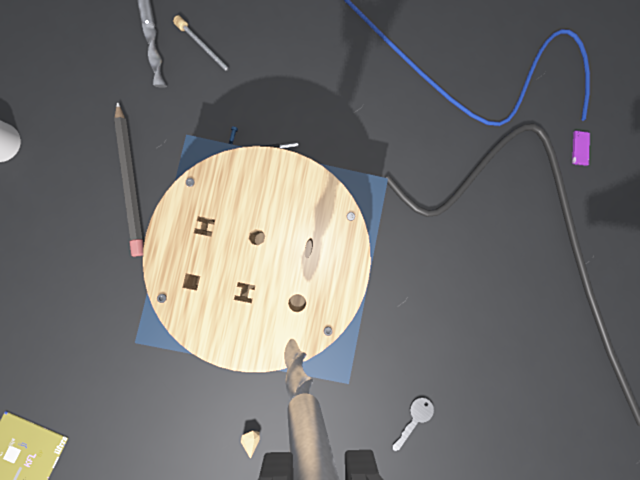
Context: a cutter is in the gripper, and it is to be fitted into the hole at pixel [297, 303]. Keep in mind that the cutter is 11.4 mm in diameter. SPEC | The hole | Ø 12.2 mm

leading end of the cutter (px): [294, 348]
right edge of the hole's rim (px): [306, 303]
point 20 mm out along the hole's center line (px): [296, 307]
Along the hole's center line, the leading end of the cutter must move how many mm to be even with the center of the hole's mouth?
Can't tell exactly when looking along the axis: probably 28 to 50 mm. A side view would settle it.
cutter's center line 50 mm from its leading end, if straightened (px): [290, 383]
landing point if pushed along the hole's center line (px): [295, 331]
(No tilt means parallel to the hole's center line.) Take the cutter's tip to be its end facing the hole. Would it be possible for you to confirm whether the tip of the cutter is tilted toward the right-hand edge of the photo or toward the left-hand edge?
It is tilted toward the left-hand edge.
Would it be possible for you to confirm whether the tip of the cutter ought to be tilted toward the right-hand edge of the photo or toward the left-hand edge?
It ought to be tilted toward the right-hand edge.
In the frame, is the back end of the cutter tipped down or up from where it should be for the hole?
down
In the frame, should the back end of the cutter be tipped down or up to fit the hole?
up
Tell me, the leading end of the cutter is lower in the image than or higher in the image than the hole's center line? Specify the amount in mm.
lower, 18.8 mm
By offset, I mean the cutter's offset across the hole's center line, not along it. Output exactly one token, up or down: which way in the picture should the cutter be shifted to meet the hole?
up
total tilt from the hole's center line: 6°
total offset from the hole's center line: 18.8 mm
